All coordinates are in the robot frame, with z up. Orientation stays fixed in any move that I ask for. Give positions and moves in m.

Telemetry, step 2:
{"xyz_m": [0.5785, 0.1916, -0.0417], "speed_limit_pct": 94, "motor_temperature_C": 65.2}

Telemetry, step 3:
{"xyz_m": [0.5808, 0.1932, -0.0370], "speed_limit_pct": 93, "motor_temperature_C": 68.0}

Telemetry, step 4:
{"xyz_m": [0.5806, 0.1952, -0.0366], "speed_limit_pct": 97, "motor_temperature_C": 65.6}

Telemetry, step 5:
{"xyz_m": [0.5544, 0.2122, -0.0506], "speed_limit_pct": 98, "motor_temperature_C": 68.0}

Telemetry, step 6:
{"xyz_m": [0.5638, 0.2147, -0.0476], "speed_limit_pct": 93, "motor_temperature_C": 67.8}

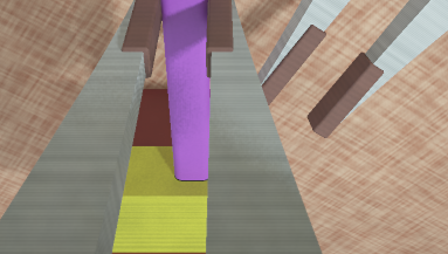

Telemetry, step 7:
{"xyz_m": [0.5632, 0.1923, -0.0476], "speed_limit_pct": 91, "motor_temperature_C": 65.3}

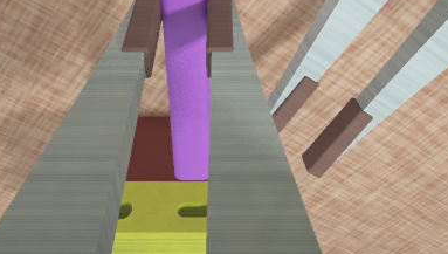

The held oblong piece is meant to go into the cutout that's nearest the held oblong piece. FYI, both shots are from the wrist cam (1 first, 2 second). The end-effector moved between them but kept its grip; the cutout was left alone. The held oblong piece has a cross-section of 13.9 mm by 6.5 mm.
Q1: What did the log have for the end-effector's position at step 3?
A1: [0.5808, 0.1932, -0.0370]
